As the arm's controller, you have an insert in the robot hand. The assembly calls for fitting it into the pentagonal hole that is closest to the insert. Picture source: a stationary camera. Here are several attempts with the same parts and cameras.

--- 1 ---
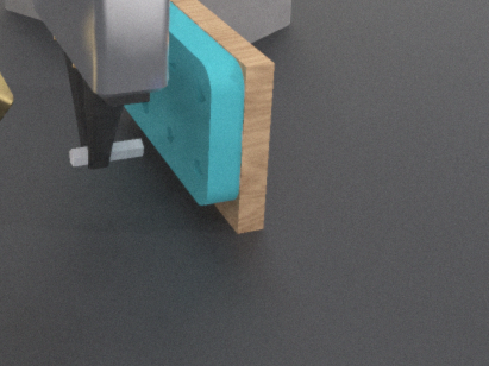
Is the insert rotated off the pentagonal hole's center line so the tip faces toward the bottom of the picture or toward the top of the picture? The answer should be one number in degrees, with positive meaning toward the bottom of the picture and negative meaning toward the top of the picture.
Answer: 0
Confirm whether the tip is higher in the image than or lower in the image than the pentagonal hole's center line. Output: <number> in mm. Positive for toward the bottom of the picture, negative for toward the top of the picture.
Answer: 4
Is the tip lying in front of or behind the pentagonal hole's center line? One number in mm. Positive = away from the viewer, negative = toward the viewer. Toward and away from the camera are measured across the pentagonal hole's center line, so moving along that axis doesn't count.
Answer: 2
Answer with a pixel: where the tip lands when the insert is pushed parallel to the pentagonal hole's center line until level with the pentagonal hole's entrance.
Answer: (169, 142)
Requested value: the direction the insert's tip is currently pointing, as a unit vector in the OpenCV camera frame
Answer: [0.92, -0.13, 0.38]

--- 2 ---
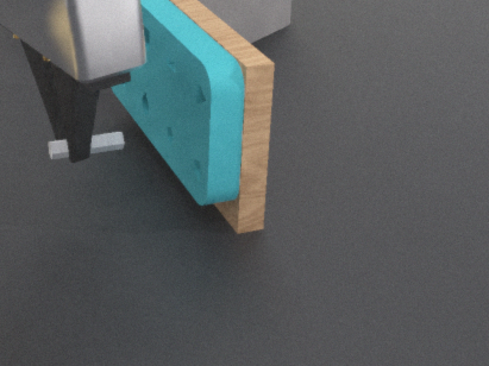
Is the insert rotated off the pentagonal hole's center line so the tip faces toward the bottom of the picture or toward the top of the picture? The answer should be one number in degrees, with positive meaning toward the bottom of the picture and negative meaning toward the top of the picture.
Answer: 0
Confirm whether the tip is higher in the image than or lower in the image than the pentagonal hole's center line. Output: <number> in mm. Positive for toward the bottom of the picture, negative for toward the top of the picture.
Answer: -1
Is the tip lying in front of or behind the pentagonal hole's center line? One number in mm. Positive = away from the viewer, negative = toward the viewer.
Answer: -2
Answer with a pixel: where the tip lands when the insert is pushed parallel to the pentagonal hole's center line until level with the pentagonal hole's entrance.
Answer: (170, 132)
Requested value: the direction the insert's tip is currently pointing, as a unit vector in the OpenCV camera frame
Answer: [0.93, -0.13, 0.34]

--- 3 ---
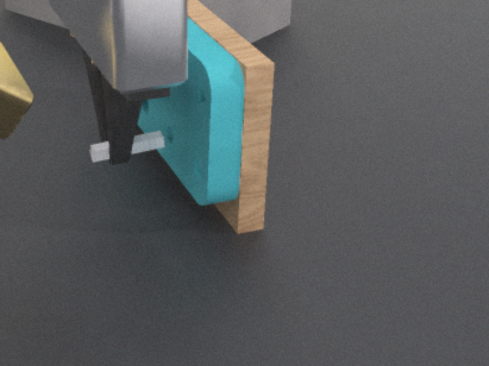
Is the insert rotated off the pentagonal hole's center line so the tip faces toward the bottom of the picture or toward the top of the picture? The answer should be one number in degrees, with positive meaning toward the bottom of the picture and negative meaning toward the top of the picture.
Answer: -3
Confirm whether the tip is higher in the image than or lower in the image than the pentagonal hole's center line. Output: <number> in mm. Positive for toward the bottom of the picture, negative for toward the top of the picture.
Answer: 2
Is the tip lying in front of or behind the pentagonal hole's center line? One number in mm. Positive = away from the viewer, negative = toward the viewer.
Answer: -4
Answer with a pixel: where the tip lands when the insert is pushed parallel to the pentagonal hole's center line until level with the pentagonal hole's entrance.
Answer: (172, 138)
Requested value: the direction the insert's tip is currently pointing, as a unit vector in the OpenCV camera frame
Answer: [0.93, -0.19, 0.32]

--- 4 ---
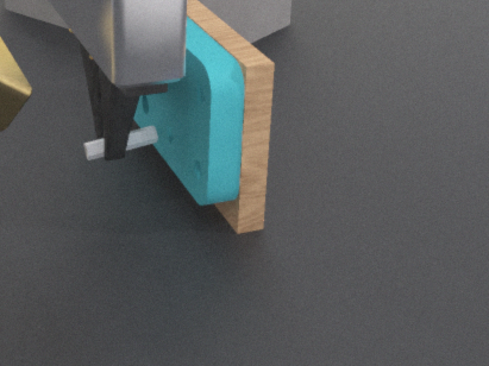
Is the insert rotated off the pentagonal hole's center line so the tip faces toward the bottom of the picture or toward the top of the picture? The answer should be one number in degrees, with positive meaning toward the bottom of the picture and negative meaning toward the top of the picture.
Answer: -6
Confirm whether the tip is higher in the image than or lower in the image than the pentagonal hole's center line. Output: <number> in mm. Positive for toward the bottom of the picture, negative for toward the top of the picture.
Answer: -2
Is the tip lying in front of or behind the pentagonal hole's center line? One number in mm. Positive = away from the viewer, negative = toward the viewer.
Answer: -1
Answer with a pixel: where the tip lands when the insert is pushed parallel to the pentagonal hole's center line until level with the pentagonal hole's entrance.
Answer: (169, 131)
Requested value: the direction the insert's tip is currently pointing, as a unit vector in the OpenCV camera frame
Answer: [0.93, -0.24, 0.27]

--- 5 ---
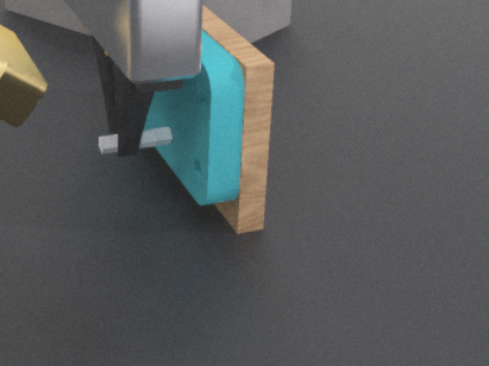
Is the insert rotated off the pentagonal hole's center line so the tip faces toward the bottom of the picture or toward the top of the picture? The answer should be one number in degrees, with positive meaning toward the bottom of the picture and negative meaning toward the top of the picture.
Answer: 0
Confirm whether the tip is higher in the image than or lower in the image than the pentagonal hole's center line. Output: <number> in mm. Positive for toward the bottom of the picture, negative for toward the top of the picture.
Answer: 0
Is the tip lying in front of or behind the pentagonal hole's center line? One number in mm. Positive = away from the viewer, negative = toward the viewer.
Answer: 0
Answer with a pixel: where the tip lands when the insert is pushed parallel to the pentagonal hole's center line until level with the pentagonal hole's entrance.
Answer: (169, 134)
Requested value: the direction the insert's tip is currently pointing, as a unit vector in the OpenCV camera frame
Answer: [0.93, -0.13, 0.34]

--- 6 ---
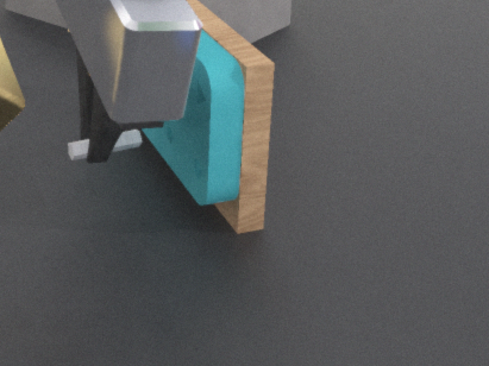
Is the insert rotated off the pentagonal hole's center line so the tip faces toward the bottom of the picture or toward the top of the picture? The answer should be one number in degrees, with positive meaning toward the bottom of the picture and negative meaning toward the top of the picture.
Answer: -3
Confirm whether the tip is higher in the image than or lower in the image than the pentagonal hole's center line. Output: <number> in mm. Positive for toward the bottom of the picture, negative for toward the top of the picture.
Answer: -1
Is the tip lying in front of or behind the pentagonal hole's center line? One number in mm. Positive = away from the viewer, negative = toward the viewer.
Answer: 1
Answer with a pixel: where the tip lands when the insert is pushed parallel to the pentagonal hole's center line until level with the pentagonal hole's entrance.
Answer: (168, 133)
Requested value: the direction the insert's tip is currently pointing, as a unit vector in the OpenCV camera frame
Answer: [0.88, -0.17, 0.43]

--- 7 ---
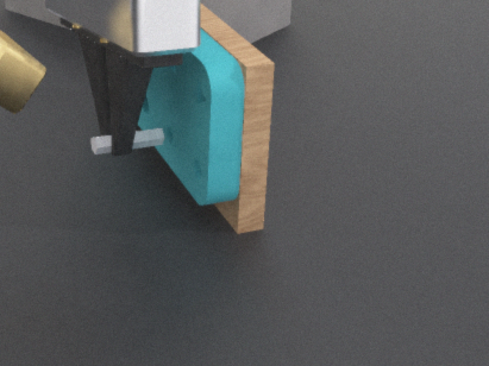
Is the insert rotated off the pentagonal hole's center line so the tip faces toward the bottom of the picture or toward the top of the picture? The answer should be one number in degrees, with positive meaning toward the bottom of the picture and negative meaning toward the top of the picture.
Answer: 0
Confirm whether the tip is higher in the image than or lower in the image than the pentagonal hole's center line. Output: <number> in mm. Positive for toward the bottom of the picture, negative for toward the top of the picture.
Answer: 0
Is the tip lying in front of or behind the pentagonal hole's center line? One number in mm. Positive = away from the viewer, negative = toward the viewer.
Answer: 0
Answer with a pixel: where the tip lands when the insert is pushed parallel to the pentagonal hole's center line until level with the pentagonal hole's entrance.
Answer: (169, 134)
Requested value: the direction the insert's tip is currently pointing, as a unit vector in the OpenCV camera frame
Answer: [0.89, -0.12, 0.44]

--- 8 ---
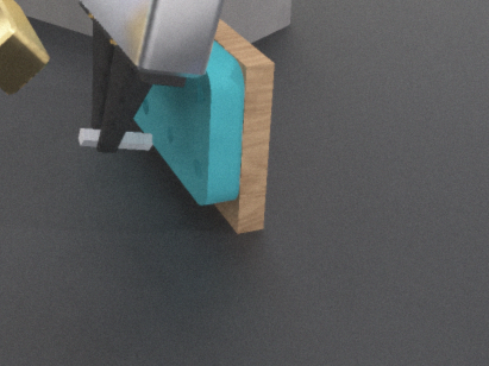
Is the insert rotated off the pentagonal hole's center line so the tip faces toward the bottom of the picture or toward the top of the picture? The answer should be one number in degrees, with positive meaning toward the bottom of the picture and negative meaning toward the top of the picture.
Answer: 12
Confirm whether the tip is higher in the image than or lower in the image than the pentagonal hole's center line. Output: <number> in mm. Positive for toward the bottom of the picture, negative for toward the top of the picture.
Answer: 2
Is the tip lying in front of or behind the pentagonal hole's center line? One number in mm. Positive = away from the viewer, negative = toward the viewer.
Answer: 0
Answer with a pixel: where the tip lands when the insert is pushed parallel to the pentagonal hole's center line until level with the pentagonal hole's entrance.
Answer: (169, 138)
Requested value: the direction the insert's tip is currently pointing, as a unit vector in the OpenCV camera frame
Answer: [0.90, 0.08, 0.42]
